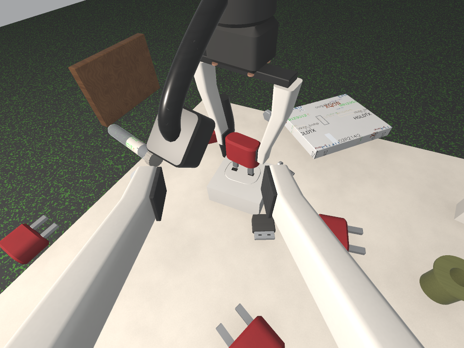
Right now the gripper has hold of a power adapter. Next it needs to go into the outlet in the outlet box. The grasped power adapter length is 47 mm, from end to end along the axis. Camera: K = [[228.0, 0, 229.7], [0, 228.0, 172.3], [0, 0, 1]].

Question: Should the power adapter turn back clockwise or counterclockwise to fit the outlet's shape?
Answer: counterclockwise
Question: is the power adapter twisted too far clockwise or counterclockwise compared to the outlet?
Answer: clockwise
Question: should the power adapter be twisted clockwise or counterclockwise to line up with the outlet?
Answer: counterclockwise
